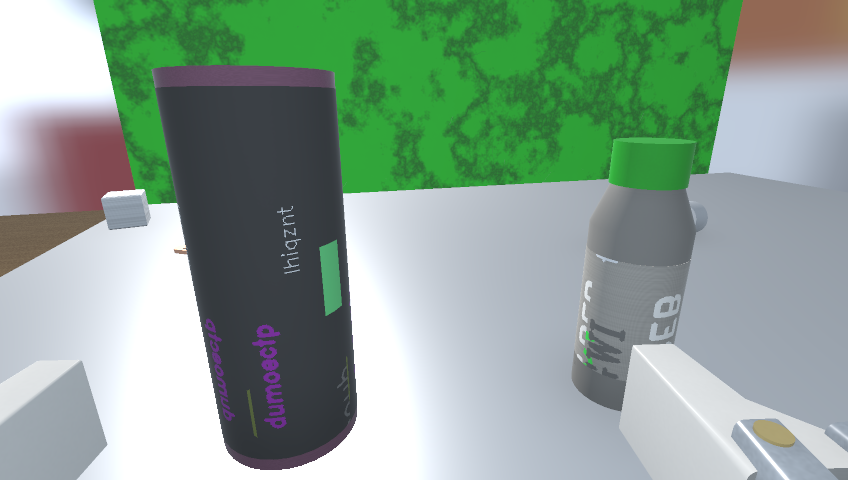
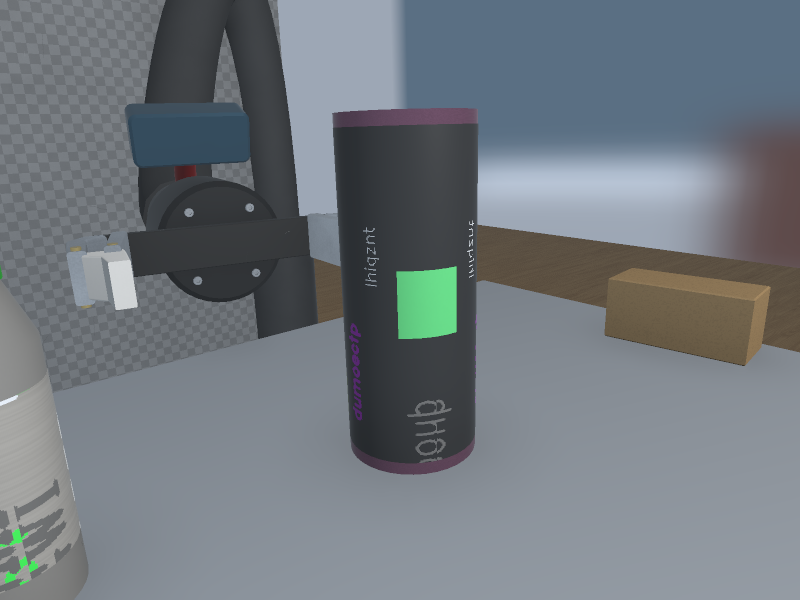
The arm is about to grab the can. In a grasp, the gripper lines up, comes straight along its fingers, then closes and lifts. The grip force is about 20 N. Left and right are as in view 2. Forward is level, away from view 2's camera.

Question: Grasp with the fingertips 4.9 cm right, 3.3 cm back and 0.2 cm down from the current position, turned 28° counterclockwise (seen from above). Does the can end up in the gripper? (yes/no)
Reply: no
